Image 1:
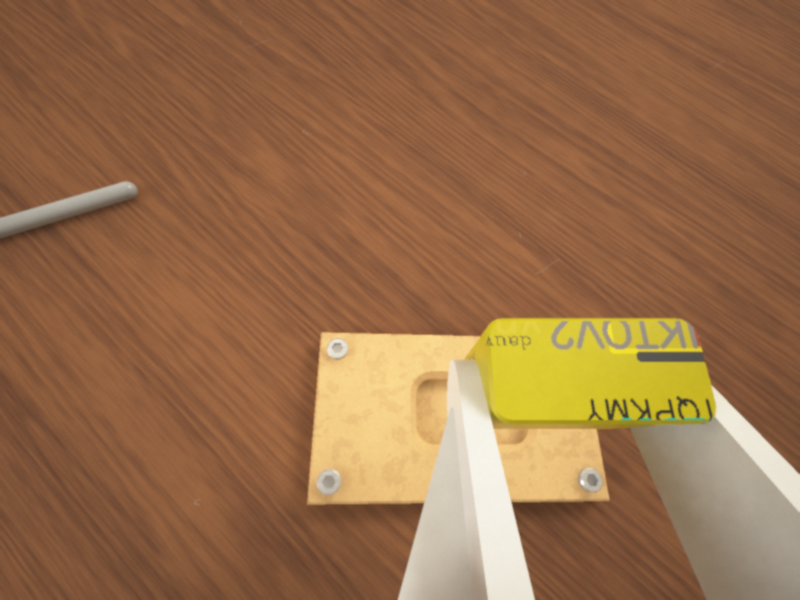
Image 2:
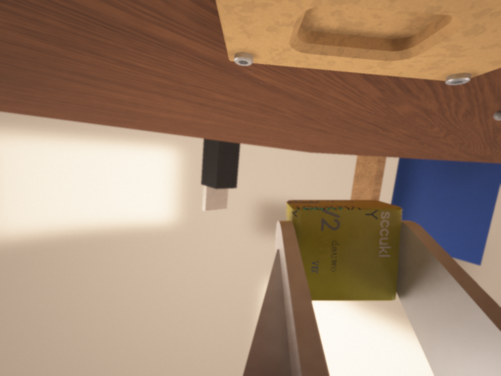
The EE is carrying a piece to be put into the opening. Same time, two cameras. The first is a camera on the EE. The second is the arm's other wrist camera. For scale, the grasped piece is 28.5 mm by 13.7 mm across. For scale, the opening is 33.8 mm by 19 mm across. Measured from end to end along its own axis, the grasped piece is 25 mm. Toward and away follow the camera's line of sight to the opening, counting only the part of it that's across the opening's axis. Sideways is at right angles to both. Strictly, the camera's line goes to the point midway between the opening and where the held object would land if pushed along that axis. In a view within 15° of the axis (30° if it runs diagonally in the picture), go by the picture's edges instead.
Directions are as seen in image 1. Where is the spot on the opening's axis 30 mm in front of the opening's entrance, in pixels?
(507, 395)

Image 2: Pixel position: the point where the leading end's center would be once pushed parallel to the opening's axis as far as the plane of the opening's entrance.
(364, 35)

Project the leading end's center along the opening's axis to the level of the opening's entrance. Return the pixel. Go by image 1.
(476, 414)

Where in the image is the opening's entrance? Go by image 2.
(364, 38)

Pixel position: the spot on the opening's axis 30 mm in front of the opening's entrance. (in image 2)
(347, 154)

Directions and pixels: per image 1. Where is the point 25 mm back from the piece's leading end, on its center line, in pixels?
(599, 368)

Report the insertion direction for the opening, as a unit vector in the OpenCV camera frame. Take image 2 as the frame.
[0.09, -0.99, -0.14]

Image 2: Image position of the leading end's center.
(339, 203)

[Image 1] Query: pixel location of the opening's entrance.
(473, 410)

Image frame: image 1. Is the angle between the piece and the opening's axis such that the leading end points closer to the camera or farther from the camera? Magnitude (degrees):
farther, 5°

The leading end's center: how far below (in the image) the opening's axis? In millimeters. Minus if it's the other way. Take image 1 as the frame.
1.5

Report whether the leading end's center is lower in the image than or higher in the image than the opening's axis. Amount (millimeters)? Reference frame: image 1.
lower, 1.5 mm

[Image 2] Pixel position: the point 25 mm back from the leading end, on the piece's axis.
(336, 287)

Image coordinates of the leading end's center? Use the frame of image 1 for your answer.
(536, 391)

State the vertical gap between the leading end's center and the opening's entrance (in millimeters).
43.8 mm

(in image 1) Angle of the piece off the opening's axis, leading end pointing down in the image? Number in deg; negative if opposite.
0

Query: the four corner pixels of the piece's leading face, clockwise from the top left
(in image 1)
(462, 358), (602, 358), (614, 426), (465, 426)

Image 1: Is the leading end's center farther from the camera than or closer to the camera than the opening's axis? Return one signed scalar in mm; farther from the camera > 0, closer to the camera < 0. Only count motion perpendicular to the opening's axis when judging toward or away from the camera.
0.3

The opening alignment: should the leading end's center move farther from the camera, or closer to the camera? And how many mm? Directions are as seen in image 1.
closer, 0.3 mm

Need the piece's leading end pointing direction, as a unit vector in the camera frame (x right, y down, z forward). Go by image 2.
[0.00, -0.99, -0.10]

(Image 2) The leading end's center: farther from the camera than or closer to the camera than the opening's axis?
closer

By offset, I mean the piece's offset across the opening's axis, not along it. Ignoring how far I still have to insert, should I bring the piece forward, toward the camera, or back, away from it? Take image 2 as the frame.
I should bring it back.
